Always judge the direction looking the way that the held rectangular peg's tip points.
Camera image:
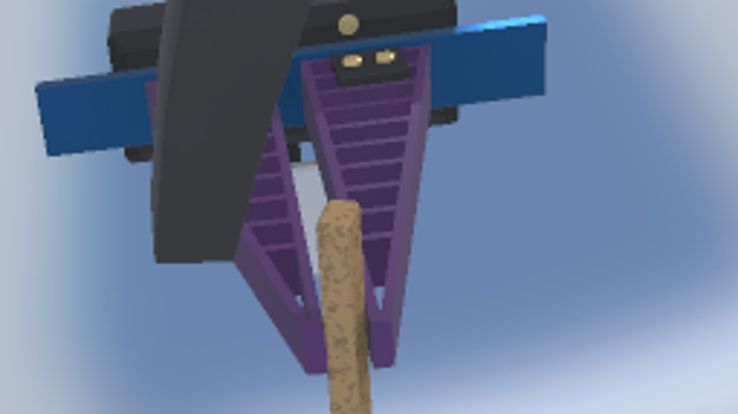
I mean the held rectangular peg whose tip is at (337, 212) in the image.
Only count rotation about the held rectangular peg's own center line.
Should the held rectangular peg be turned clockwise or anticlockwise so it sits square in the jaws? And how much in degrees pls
clockwise, 20°
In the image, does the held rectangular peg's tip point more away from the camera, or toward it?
toward
